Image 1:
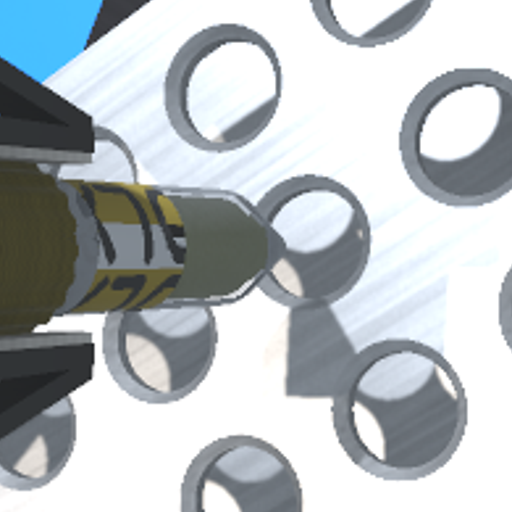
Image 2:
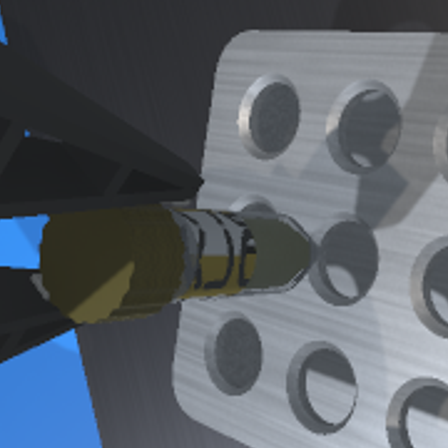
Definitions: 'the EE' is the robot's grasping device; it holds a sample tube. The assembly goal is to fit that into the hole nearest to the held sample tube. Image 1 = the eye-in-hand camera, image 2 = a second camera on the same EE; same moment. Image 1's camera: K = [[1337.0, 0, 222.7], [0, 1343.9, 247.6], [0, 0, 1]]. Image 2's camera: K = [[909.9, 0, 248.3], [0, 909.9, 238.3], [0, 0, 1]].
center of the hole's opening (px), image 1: (306, 242)
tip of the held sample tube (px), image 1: (274, 247)
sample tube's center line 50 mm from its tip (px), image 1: (13, 247)
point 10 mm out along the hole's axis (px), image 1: (279, 234)
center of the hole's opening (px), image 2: (341, 259)
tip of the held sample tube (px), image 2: (312, 252)
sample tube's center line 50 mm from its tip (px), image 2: (138, 256)
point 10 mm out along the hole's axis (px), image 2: (307, 257)
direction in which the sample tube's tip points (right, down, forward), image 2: [0.57, 0.00, 0.82]
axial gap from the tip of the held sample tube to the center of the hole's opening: 10 mm
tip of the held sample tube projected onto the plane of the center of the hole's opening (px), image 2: (346, 253)
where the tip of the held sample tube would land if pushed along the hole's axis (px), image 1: (303, 254)
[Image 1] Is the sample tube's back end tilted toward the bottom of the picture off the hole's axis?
yes
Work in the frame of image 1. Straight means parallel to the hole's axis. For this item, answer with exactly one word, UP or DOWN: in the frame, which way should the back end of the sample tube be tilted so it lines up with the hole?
UP
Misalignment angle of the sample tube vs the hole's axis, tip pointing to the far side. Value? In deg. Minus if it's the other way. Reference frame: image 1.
-8
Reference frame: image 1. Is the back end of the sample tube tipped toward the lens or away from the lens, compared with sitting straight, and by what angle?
Away from the lens, 8°
